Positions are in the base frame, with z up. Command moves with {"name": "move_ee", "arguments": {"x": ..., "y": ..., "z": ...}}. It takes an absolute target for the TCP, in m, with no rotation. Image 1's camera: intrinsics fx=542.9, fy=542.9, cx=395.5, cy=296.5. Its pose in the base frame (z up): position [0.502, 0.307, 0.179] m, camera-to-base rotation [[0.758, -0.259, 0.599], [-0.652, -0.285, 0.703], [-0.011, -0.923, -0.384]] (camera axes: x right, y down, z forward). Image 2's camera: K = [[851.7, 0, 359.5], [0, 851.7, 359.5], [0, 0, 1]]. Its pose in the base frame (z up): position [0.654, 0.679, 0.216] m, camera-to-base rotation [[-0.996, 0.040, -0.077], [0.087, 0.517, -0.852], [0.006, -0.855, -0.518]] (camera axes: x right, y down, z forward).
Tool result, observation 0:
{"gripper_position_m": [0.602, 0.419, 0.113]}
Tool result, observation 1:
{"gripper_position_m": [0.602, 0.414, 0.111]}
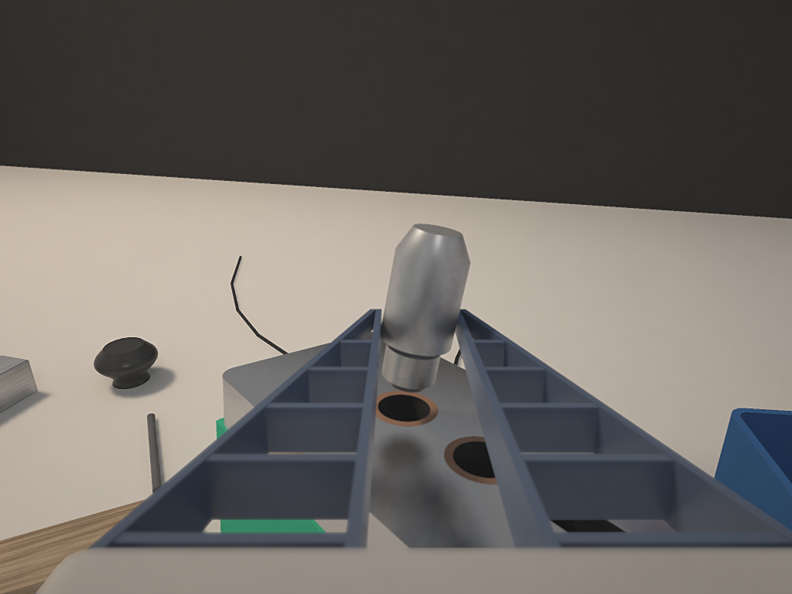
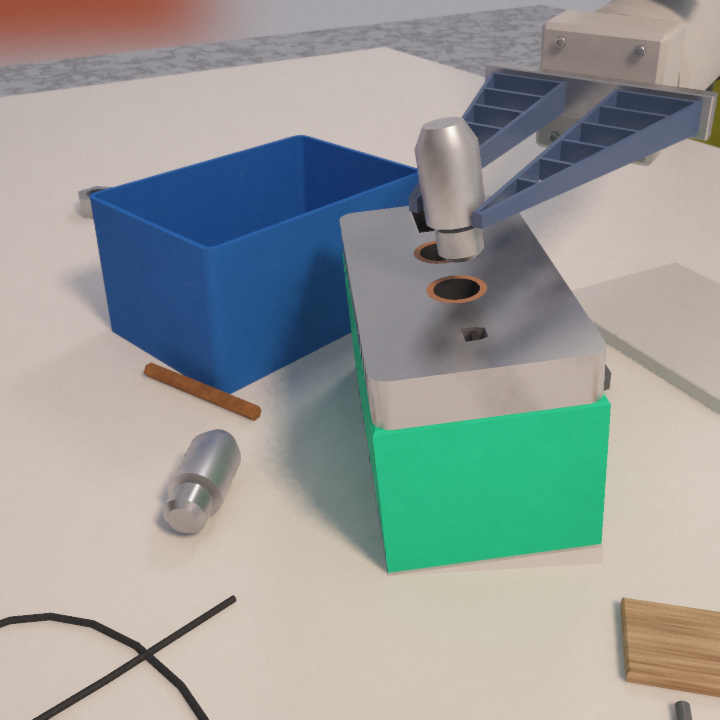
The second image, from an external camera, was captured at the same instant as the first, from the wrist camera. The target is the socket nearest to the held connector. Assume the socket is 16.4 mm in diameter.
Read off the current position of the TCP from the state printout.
[0.602, 0.414, 0.111]
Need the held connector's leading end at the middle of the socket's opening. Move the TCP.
{"name": "move_ee", "arguments": {"x": 0.604, "y": 0.417, "z": 0.100}}
